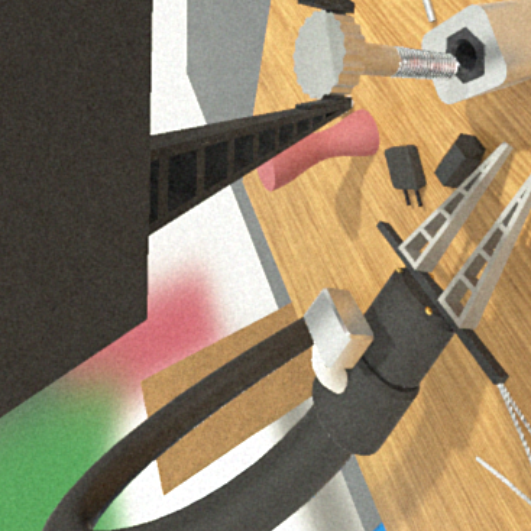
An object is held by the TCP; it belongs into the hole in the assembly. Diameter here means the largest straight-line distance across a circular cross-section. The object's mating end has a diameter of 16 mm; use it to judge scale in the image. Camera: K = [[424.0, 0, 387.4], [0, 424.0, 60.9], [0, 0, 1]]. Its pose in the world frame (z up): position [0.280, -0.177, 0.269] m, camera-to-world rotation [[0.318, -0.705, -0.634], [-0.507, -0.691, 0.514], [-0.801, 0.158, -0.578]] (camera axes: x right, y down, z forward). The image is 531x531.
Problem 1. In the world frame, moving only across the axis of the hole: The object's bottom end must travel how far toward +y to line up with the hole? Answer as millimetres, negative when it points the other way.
1.7
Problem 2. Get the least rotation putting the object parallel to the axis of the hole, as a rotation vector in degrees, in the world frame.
[3, -15, 0]
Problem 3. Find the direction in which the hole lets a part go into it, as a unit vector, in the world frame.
[0.00, 0.00, -1.00]
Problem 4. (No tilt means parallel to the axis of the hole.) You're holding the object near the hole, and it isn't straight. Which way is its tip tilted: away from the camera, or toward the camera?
away
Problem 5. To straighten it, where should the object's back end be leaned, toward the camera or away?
It should be leaned away from the camera.
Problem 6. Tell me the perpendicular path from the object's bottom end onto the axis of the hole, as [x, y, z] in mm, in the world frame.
[4.6, 1.7, 0.0]
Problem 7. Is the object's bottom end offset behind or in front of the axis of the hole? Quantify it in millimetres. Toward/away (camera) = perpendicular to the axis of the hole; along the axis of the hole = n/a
2.6 mm behind
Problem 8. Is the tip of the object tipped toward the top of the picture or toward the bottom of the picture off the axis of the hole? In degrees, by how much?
12 deg down
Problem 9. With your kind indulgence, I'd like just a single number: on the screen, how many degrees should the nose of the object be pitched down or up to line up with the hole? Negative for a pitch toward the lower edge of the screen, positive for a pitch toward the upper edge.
+12°
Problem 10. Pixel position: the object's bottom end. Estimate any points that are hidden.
[447, 66]
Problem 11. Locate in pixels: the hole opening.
[463, 56]
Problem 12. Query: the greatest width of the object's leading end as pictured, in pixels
25
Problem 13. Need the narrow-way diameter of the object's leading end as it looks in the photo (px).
20
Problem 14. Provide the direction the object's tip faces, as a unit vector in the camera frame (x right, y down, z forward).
[0.72, 0.07, 0.69]
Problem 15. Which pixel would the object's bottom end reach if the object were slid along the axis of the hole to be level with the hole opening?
[461, 63]
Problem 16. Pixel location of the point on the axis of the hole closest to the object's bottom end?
[448, 59]
